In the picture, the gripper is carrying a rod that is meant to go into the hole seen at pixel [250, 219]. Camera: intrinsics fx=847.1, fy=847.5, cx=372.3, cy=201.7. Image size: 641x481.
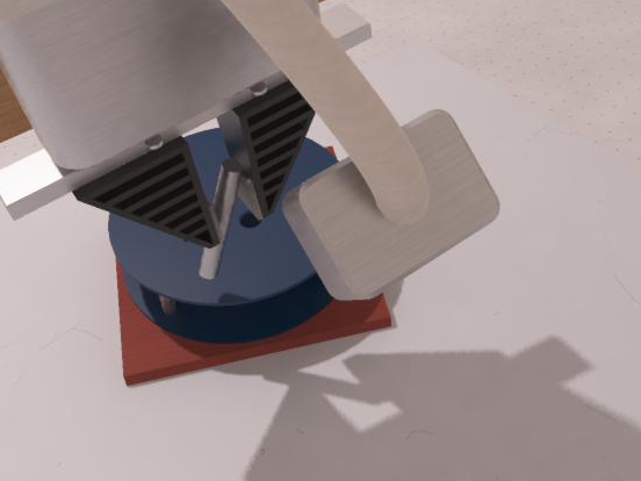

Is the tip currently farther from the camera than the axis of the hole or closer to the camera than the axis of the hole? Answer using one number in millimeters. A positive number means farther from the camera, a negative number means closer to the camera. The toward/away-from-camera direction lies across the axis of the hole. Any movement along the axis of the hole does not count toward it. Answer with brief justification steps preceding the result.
Tip at (208, 272), hole at (250, 219)
Gap along the axis ≈ 11.1 mm
Pushed straight in, it lands at (213, 291)
Its miss has a component of 62.7 px closer to the camera
Scale that way ≈ 1.96 px/mm
Offset = 62.7 / 1.96 = 32.0 mm
=> -32.0

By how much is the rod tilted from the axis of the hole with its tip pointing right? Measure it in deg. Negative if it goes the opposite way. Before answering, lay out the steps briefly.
Tip at (208, 272)
30 mm back along its center line: (222, 209)
If it were straight, that would be at (194, 214)
The difference has a component of 28.9 px right
At about 3.05 px/mm, that's 28.9 / 3.05 = 9.5 mm
Its back end leans asin(9.5 / 30) = 18° that way, so its tip points left
=> -18

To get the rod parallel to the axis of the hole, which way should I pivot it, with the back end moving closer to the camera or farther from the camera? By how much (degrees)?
closer, 3 degrees

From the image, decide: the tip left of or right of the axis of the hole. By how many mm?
left, 19.3 mm

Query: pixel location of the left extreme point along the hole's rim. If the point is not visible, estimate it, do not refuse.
(240, 221)

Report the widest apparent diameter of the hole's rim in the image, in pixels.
21 px

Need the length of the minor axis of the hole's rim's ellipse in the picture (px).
15 px

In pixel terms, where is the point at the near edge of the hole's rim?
(252, 226)

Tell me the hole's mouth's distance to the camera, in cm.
33.9 cm

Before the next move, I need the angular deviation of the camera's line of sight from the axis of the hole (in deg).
44 degrees

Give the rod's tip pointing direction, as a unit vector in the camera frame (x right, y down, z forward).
[-0.28, 0.75, 0.60]
